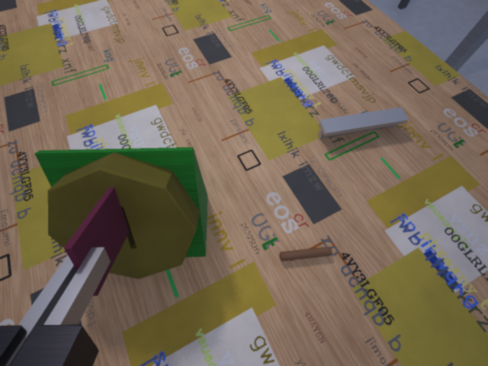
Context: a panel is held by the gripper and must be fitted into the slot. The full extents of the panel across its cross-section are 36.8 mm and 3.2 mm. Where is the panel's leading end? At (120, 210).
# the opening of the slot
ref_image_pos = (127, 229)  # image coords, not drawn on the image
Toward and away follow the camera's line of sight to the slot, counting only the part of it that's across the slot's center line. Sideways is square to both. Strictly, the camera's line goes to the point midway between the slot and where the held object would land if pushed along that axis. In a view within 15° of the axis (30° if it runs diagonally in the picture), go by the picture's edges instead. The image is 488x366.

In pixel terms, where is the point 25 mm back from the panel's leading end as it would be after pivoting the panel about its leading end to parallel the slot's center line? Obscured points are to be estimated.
(102, 238)
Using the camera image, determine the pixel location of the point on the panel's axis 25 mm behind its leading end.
(102, 240)
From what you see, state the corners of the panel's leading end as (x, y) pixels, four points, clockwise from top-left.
(109, 186), (114, 186), (129, 231), (124, 231)
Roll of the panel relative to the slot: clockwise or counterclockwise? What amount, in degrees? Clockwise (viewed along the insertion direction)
Clockwise, 1°
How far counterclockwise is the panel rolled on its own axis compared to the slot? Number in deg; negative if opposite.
-1
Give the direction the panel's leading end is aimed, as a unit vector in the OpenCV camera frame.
[-0.02, -0.56, 0.83]
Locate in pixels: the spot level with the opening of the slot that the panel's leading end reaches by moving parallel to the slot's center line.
(121, 208)
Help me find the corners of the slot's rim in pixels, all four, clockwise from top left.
(116, 207), (123, 206), (137, 248), (131, 248)
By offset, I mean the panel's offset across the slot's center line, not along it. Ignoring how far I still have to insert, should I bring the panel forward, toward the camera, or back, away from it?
I should bring it back.
